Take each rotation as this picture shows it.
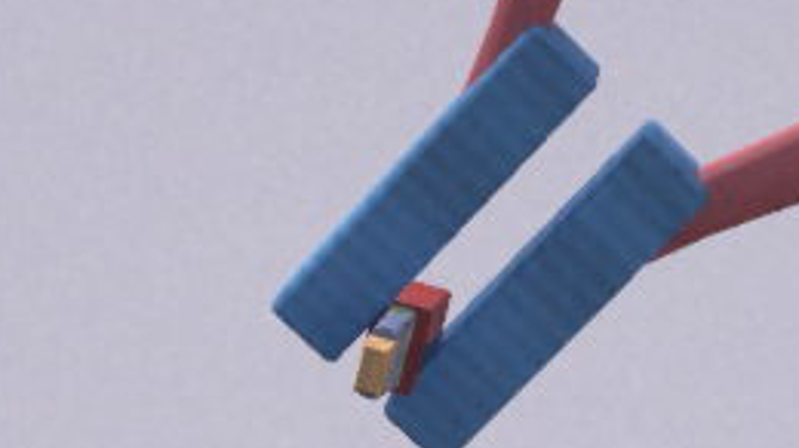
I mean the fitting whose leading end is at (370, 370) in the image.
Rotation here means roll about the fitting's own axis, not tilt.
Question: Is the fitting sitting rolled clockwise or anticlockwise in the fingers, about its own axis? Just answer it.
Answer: anticlockwise
